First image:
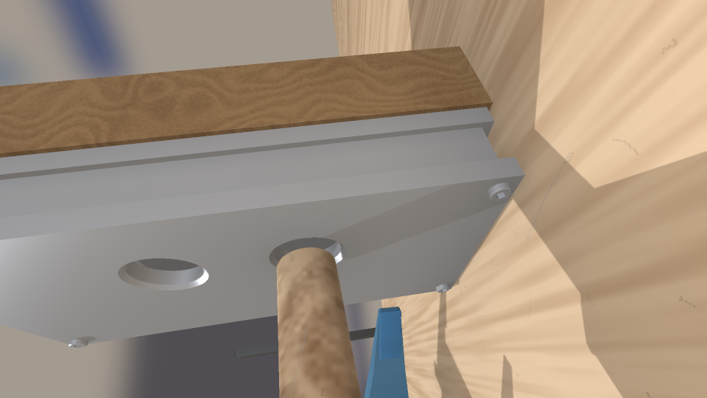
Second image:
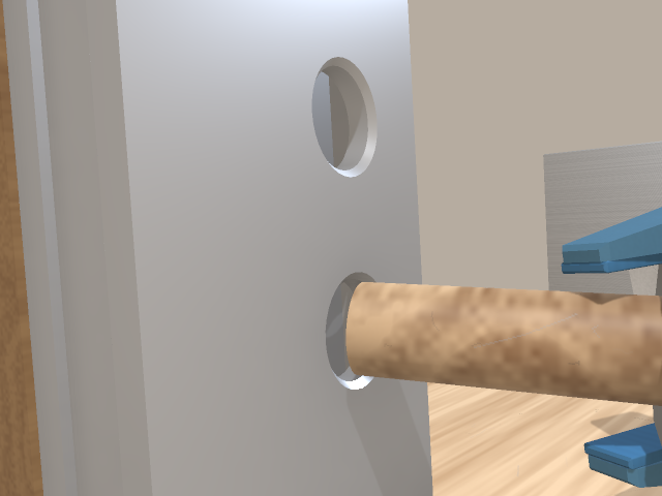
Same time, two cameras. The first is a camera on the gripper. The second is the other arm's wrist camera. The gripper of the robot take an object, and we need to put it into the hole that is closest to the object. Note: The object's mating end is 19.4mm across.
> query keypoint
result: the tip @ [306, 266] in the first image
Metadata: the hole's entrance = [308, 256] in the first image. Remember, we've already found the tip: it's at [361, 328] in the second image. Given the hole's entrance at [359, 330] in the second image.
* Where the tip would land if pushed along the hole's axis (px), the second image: [351, 327]
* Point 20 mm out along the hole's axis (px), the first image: [312, 318]
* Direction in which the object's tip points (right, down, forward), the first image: [-0.21, -0.65, 0.74]
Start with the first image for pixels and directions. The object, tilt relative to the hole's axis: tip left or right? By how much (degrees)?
2° left
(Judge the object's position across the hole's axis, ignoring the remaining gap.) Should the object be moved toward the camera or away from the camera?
toward the camera
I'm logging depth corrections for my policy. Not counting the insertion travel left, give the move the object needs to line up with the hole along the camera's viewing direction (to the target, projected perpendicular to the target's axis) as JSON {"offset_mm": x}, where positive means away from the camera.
{"offset_mm": -3}
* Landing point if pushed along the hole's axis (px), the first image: [306, 260]
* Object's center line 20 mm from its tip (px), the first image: [312, 322]
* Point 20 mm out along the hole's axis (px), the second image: [445, 335]
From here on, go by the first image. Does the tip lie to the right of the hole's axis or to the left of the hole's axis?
Left
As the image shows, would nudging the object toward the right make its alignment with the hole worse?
No
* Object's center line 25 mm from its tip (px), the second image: [483, 337]
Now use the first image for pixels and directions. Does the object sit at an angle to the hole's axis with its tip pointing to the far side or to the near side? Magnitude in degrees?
14° to the far side
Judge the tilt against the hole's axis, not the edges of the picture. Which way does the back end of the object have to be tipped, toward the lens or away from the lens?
Away from the lens
